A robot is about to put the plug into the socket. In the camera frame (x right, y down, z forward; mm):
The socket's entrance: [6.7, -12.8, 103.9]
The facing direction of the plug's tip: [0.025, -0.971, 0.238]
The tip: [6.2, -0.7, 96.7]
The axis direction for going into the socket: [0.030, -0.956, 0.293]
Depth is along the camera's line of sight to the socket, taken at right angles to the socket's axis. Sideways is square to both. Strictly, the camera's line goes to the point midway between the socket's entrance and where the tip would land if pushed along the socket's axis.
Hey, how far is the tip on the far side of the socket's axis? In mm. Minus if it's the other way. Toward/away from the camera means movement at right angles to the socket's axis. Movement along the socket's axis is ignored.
-3

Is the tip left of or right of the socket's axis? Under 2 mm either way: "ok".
ok

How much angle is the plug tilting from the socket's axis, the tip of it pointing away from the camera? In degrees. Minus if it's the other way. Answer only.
-3

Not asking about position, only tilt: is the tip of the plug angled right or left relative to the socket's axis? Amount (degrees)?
0°
